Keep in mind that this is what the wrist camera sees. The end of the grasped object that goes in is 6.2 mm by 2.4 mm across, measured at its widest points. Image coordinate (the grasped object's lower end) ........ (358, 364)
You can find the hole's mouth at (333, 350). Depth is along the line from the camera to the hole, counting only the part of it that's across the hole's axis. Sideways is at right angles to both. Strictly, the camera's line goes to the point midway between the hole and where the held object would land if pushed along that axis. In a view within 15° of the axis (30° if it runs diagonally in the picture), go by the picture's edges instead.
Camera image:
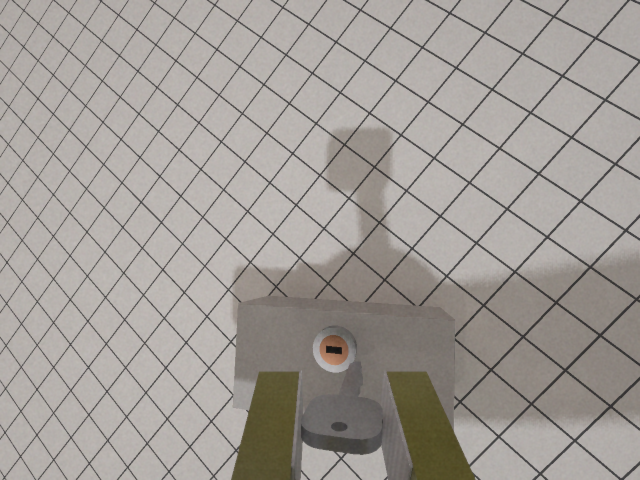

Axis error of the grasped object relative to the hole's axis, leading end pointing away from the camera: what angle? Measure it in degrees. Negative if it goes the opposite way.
-1.2

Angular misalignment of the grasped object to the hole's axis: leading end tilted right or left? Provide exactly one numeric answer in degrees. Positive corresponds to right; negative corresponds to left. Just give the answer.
-0.9

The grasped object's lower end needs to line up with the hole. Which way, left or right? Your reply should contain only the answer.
left

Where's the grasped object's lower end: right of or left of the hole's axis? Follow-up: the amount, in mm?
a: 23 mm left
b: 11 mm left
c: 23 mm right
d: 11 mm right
d
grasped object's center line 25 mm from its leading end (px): (350, 393)
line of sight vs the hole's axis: 19.1°
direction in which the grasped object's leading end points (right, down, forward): [0.23, 0.03, 0.97]
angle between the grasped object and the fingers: 26.2°
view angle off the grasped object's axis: 20.5°
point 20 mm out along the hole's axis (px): (323, 366)
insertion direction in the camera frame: [0.23, 0.06, 0.97]
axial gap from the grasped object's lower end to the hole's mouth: 2 mm
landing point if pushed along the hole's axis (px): (358, 363)
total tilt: 1.5°
